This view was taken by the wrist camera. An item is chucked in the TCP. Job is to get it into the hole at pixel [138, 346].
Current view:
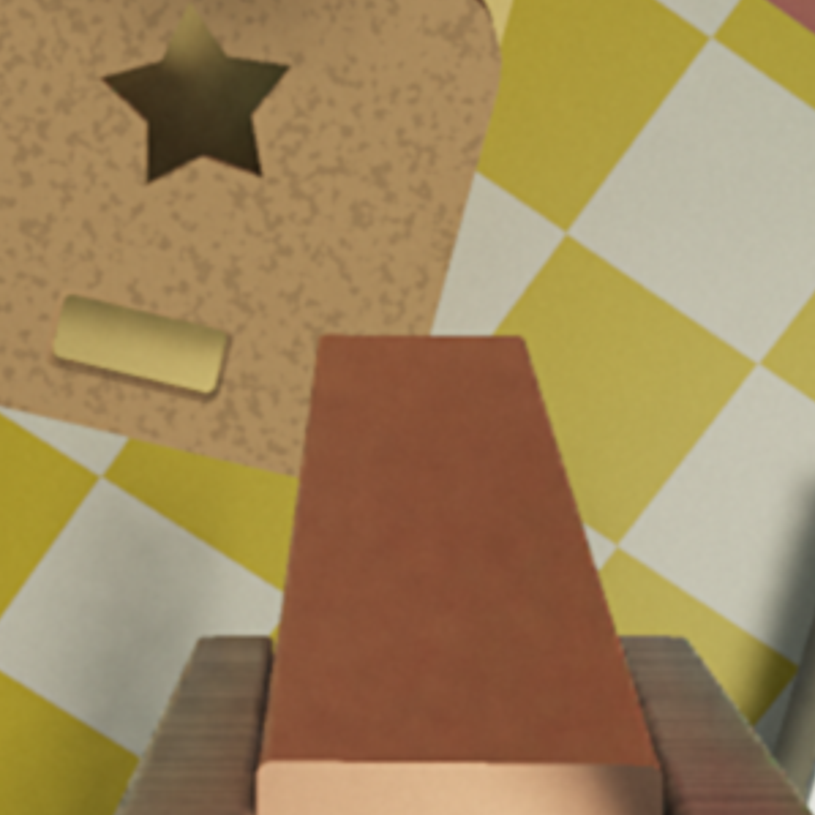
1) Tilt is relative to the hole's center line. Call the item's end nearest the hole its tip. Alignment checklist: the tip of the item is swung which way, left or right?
right
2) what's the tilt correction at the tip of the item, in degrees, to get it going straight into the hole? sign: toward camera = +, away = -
+5°
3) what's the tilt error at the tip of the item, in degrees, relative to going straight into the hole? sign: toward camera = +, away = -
-5°
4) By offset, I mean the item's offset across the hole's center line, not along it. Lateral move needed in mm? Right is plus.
-37.5 mm
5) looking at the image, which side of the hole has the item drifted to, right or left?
right
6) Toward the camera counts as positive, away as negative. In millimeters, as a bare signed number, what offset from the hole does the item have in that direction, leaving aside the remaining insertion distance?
22.9
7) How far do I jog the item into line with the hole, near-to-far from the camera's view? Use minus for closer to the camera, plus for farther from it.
+22.9 mm
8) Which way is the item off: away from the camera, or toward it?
toward
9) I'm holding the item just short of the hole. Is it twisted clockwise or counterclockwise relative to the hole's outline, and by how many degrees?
Counterclockwise, 14 degrees.
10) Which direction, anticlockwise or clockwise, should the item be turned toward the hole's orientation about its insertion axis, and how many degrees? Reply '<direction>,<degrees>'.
clockwise,14
